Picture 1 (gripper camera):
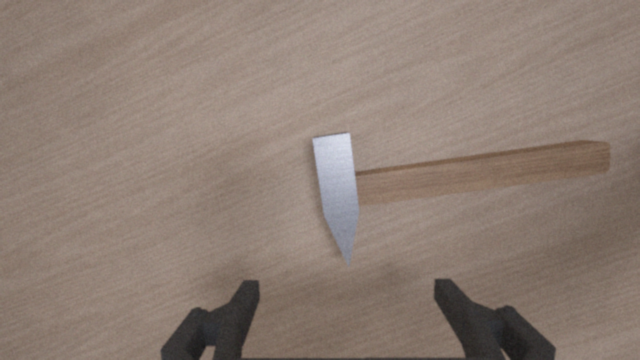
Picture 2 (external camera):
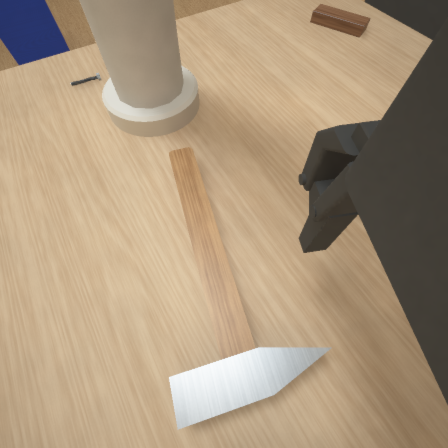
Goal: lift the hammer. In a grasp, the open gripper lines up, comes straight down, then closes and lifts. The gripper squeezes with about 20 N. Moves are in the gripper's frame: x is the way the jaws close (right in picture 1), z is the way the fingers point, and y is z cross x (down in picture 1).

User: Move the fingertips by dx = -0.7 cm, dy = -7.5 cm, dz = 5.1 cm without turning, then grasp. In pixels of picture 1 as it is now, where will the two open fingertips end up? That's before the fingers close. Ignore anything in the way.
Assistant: [258, 137] and [401, 135]

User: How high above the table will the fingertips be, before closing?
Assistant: 0.9 cm

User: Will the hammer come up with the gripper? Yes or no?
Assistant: Yes

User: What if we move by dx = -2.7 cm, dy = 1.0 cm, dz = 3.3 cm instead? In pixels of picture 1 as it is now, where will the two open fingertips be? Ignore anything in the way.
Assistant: [229, 275] and [372, 274]

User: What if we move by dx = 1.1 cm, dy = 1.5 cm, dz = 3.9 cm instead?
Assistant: [290, 277] and [429, 275]
